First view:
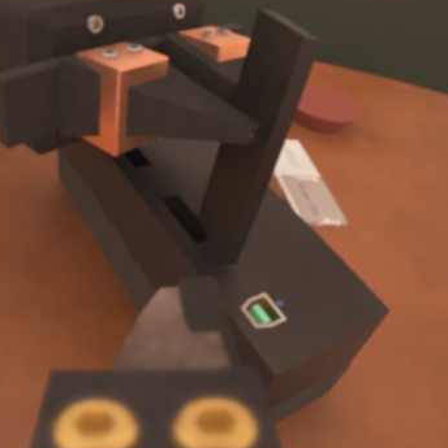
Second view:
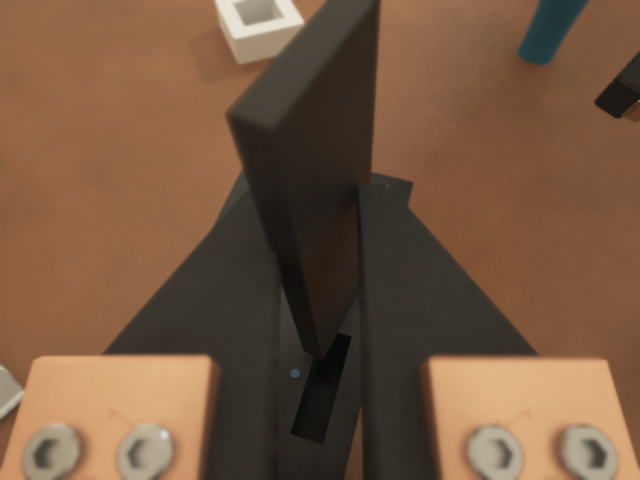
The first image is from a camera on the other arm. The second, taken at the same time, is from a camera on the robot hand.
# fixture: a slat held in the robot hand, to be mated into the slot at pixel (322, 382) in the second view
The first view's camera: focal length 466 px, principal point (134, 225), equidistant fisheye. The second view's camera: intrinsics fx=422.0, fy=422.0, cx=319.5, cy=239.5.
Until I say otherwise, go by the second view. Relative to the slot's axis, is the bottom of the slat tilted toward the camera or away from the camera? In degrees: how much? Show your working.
Bottom at (335, 315)
50 mm back along its center line: (321, 170)
If it were straight, that would be at (355, 176)
The difference has a component of 2.9 px away from the camera
At about 6.24 px/mm, that's 2.9 / 6.24 = 0.5 mm
Its upper end leans asin(0.5 / 50) = 1° that way, so its bottom points toward the camera
Answer: toward, 1 degree
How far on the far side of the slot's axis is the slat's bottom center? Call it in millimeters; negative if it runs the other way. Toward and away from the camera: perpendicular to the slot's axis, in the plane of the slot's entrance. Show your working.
The second view: bottom at (335, 315), slot at (322, 382)
The first view: bottom at (215, 240), slot at (186, 217)
Let g be the gap along the axis, d the offset away from the second view's camera, and s the offset to the right in the second view
s ≈ 0.8 mm
In the second view it looks 14.8 mm out along the axis: 0.2 g + 0.98 d - 0.02 s = 14.8
In the first view it looks -5.0 mm out along the axis: 0.76 g - 0.44 d - 0.47 s = -5.0
Solving: g = 2.4 mm, d = 14.6 mm
Answer: 14.6
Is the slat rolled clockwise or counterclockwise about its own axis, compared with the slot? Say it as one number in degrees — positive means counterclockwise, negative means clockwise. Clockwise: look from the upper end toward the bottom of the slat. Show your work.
Across its bottom, its midline runs from (326, 310) to (344, 319)
Matched to the slot, that would run from (325, 312) to (345, 317)
So it's rolled about 12° clockwise
Answer: -12
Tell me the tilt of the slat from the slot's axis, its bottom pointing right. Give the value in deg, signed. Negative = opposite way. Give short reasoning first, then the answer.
Bottom at (335, 315)
50 mm back along its center line: (321, 170)
If it were straight, that would be at (355, 176)
The difference has a component of 34.6 px left
At about 7.94 px/mm, that's 34.6 / 7.94 = 4.4 mm
Its upper end leans asin(4.4 / 50) = 5° that way, so its bottom points right
Answer: 5
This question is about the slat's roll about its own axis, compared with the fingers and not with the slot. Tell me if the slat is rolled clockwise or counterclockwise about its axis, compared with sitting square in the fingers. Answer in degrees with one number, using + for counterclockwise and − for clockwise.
-29
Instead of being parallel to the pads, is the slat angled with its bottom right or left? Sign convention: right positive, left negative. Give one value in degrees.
4
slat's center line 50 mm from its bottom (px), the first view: (267, 88)
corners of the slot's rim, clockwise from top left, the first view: (159, 198), (177, 193), (214, 238), (195, 243)
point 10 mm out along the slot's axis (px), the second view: (324, 371)
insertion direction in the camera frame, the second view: [-0.02, 0.50, 0.87]
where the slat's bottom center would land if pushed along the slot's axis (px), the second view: (335, 318)
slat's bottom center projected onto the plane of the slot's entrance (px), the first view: (214, 246)
